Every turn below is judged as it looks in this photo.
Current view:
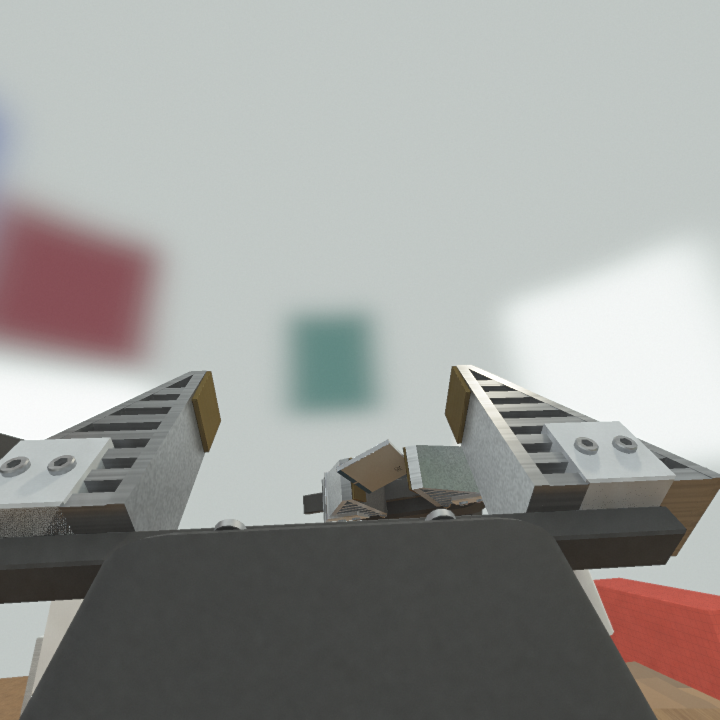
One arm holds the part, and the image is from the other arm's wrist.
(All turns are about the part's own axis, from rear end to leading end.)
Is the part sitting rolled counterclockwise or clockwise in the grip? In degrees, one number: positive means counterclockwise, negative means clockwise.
17
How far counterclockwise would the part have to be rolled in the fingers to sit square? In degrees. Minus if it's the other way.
-17
